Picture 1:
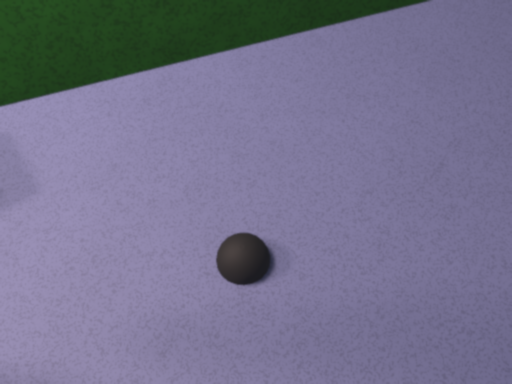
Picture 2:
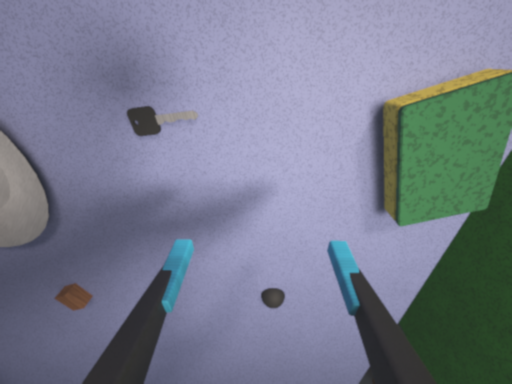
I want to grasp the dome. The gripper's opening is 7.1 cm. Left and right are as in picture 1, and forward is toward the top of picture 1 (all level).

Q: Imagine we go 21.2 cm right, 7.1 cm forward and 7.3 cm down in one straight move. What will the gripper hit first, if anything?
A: Nothing
